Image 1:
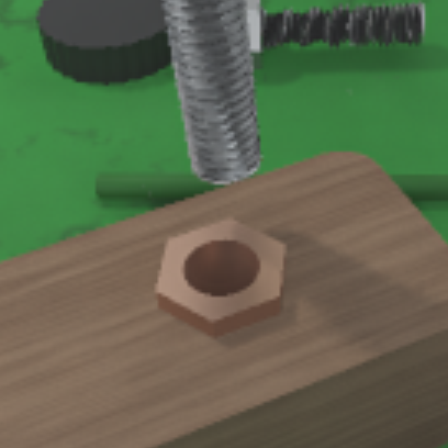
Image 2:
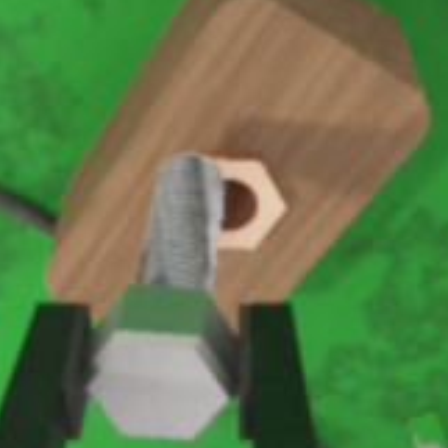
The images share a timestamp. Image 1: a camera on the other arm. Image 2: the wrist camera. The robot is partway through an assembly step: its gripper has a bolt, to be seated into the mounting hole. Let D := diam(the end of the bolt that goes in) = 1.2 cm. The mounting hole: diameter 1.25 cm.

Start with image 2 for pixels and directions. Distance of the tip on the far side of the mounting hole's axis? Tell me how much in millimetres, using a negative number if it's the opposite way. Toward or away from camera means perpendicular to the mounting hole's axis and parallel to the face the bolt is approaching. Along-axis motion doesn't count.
-12
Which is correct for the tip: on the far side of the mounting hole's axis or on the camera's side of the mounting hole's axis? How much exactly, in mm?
Camera's side, 12 mm
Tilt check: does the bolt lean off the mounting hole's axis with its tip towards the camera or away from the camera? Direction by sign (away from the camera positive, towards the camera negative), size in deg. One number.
0
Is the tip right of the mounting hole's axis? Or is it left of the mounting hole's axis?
Left
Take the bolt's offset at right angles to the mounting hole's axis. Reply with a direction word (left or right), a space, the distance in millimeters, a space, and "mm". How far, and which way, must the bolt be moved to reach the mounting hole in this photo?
right 7 mm
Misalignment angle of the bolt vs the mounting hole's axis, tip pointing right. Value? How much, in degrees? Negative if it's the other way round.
3
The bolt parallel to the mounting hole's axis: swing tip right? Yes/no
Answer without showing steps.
No
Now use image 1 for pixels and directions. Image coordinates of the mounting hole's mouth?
x=221, y=267
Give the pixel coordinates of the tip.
x=226, y=162
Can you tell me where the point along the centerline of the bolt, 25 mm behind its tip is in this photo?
x=208, y=29
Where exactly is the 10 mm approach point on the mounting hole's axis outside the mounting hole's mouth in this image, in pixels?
x=216, y=222
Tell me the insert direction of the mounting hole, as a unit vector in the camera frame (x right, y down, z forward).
[0.06, 0.71, 0.70]
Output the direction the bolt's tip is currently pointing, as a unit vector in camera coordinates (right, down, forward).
[0.09, 0.73, 0.68]
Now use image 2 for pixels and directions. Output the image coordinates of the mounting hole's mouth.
x=227, y=205
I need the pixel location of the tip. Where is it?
x=191, y=180
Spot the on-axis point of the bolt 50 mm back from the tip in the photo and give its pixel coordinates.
x=161, y=369
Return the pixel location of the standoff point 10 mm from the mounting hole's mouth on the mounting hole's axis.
x=226, y=234
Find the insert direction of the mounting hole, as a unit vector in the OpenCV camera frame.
[0.02, -0.60, 0.80]
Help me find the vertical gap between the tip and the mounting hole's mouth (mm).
11 mm
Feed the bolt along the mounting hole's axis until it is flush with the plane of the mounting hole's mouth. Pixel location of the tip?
x=193, y=150
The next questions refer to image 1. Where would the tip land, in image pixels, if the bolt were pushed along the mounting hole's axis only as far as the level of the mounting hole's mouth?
x=230, y=209
